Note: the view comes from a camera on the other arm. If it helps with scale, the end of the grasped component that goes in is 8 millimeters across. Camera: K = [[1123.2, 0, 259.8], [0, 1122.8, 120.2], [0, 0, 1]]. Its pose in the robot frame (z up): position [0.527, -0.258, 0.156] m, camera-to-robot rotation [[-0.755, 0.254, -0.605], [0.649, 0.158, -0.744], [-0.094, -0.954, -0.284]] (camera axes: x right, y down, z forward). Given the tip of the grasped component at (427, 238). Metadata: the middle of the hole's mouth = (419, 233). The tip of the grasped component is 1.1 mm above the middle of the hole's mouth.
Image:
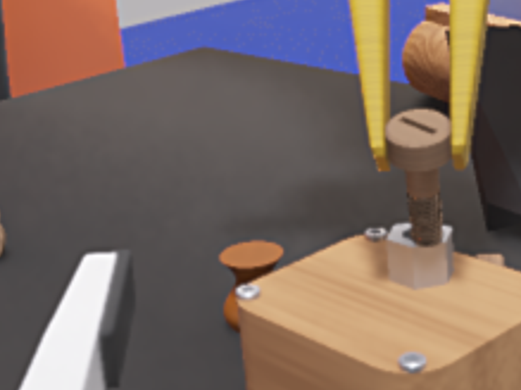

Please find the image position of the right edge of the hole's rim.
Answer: (436, 232)
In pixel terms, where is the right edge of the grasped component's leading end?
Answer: (443, 237)
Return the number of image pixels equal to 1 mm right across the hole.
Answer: 4.1
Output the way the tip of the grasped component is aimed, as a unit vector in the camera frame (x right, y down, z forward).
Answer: [0.15, 0.84, 0.53]
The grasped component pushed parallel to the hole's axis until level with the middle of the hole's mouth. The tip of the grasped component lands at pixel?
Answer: (427, 242)
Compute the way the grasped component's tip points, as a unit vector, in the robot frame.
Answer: [-0.21, -0.16, -0.96]
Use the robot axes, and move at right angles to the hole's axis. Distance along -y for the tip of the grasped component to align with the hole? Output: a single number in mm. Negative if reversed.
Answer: 5.4
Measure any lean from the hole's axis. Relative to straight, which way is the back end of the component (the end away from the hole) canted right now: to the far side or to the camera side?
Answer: Camera side
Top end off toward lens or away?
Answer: toward
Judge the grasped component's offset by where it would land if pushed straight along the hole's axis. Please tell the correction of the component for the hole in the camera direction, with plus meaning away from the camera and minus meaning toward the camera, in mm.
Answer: +5.9 mm
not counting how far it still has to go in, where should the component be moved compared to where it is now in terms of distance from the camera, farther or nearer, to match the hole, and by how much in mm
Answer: farther, 5.9 mm
